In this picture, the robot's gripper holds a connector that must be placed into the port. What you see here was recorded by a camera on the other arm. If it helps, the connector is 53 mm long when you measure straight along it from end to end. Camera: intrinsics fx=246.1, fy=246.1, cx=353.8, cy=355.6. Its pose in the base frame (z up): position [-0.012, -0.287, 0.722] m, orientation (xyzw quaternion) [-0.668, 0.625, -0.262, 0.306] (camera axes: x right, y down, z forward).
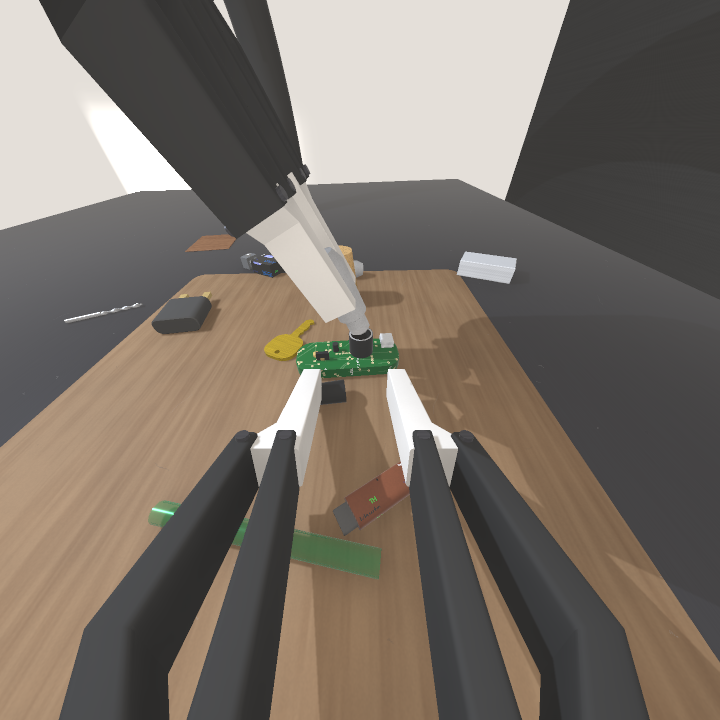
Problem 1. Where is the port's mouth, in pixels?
x=360, y=333

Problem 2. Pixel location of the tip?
x=360, y=330

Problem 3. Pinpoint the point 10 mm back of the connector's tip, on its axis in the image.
x=354, y=318

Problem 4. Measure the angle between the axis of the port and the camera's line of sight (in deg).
53

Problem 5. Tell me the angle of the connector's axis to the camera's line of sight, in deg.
55

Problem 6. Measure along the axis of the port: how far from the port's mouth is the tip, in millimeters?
4.0 mm

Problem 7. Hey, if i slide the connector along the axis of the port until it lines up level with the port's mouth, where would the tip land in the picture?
x=361, y=335

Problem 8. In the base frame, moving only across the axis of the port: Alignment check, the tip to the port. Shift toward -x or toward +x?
+x

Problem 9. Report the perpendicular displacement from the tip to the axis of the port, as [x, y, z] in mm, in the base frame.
[1.8, 0.2, 0.0]

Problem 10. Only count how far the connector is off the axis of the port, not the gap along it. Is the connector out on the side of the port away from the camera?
No

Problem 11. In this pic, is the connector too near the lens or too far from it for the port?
Too near

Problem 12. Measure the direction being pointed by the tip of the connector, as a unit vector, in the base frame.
[0.04, -0.37, -0.93]

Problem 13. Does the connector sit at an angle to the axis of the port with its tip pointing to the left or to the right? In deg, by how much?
22 deg right
